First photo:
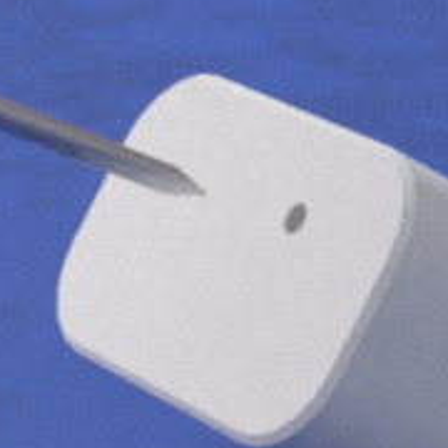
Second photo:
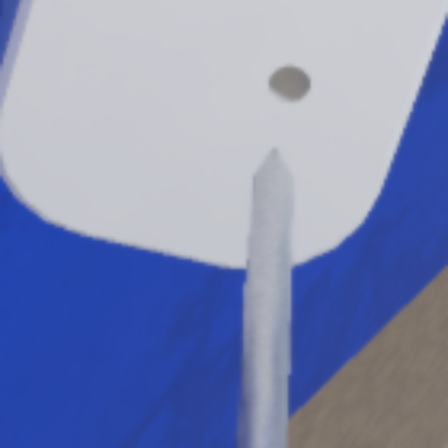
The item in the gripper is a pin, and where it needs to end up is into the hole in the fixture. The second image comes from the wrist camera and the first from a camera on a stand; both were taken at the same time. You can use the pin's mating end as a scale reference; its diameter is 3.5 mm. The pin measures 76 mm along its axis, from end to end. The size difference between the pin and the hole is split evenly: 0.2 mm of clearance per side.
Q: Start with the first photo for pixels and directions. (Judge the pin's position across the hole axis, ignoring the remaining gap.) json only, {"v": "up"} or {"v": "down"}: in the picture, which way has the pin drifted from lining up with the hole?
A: {"v": "down"}

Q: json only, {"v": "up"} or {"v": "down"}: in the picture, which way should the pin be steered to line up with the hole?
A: {"v": "up"}

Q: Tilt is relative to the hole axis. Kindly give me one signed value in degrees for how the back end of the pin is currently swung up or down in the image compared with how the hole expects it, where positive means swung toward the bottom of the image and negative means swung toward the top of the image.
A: +6°
